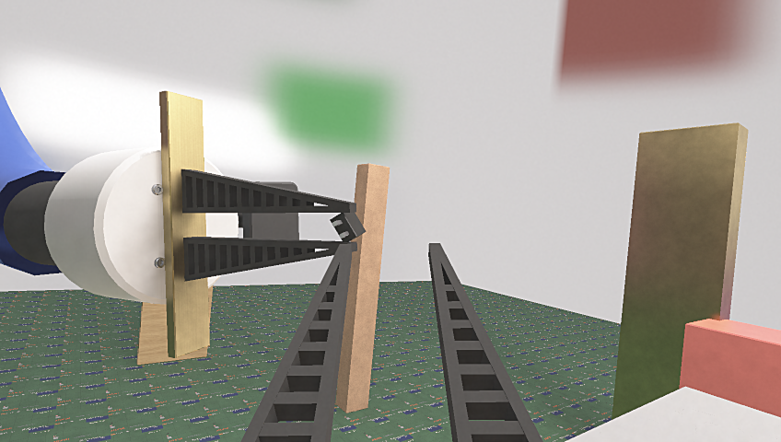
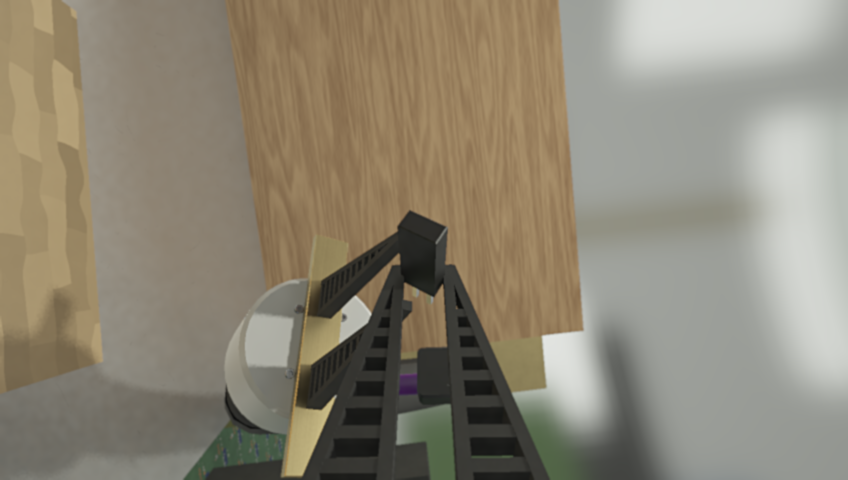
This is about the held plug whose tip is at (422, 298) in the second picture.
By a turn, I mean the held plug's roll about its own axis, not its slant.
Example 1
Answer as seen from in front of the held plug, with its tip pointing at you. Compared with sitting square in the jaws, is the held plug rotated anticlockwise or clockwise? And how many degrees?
30.3 deg anticlockwise

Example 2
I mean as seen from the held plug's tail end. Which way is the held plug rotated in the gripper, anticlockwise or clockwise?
clockwise

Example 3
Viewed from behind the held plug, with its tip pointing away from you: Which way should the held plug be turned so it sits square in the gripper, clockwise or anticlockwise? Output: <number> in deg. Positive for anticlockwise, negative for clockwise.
30.3
